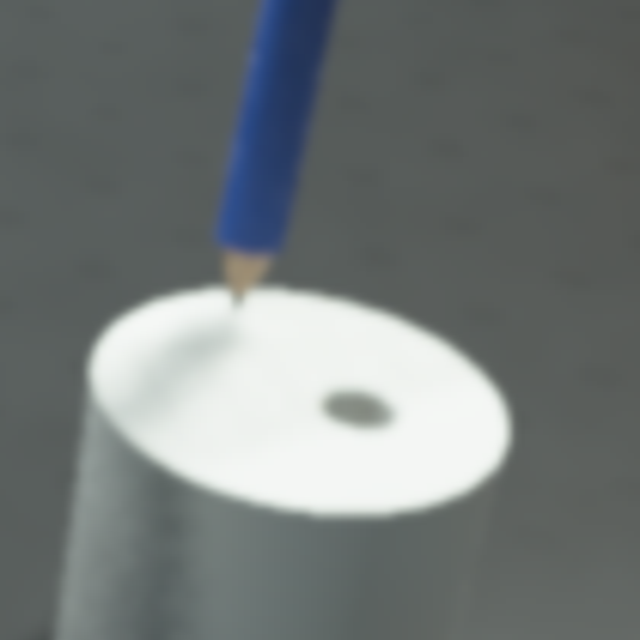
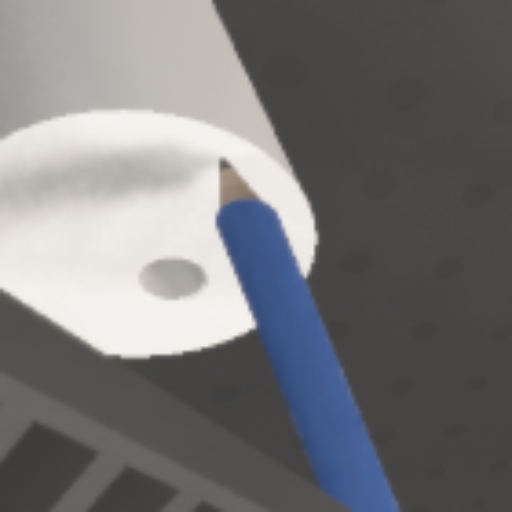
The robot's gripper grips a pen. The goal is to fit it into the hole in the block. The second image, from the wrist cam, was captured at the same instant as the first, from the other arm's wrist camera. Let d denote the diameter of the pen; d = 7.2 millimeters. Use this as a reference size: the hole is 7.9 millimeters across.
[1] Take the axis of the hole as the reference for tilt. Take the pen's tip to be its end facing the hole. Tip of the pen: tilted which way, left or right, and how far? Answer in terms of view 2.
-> 2° to the right

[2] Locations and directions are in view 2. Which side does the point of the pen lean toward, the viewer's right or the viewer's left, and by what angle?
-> The viewer's right, 2°

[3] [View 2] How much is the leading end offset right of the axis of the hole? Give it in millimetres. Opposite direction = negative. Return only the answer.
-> 11.6

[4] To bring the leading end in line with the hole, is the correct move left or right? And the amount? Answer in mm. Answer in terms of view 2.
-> Left, 11.6 mm

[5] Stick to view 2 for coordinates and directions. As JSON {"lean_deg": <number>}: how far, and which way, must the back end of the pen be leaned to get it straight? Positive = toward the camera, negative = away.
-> {"lean_deg": 3}

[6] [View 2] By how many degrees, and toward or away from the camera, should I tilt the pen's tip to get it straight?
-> 3 degrees, away from the camera.

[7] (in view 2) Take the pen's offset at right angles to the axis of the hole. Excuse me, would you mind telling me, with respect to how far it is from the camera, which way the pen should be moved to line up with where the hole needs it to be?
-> Farther from the camera

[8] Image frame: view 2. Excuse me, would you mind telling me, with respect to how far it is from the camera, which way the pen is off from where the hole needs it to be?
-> Too near the camera
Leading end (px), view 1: [235, 308]
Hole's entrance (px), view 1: [359, 408]
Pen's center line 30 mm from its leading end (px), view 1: [286, 65]
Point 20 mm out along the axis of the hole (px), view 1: [395, 237]
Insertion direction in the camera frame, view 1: [-0.04, 0.87, 0.49]
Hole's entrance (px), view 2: [172, 281]
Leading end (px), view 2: [223, 159]
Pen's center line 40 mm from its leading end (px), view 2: [336, 441]
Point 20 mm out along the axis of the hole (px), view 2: [226, 402]
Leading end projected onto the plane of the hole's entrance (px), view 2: [222, 158]
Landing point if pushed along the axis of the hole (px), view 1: [235, 309]
